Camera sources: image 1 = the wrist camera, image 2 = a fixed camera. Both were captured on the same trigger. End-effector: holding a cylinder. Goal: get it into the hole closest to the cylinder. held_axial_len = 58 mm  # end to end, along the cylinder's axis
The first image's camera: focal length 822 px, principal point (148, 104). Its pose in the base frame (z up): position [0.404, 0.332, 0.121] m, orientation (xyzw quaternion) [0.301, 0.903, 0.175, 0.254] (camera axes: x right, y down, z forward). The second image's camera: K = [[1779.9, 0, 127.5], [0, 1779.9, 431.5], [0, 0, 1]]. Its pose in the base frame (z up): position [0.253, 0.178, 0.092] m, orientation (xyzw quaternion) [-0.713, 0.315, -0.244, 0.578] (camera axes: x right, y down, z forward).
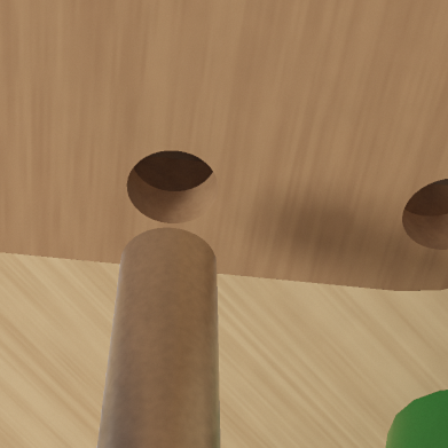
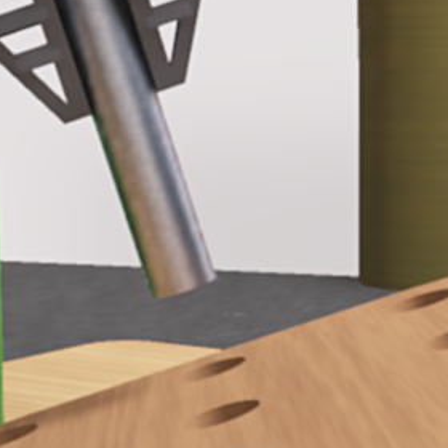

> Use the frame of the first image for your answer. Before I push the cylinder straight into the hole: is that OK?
Yes. It's lined up and straight, so guide it straight in.
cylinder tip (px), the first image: (168, 264)
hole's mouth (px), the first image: (172, 187)
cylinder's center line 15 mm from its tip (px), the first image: (162, 372)
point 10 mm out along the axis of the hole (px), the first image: (169, 240)
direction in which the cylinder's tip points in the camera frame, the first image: [0.06, -0.52, 0.85]
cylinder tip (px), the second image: (183, 286)
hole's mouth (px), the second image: (211, 369)
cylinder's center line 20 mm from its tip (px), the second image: (144, 165)
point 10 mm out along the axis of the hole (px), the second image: (191, 310)
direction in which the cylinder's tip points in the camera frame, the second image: [0.32, 0.93, 0.20]
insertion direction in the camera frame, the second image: [0.32, 0.93, 0.20]
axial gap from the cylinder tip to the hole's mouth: 14.0 mm
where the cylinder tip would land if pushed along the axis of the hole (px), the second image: (211, 369)
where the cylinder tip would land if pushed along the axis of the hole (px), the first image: (172, 188)
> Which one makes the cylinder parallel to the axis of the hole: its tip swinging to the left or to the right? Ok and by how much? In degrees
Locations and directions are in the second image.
right, 0.2 deg
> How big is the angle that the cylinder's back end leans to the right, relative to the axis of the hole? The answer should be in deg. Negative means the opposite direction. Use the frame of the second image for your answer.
0.2
